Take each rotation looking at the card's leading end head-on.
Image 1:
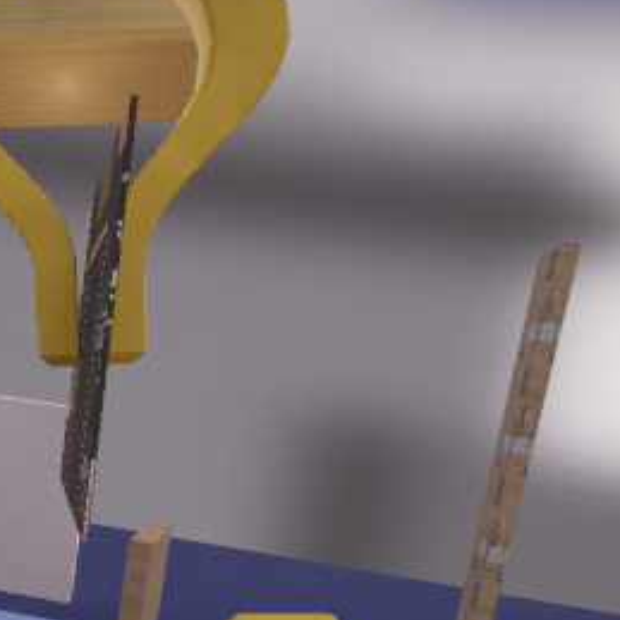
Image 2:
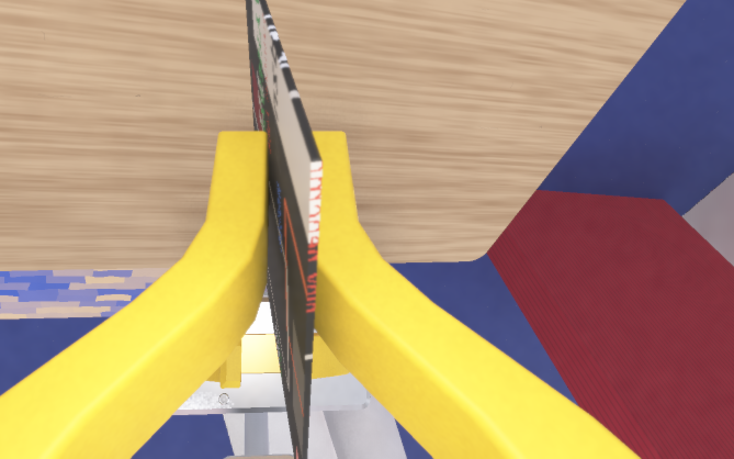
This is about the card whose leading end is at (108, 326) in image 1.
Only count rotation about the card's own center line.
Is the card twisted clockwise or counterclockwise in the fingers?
clockwise
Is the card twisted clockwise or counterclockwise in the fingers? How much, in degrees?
clockwise, 10 degrees
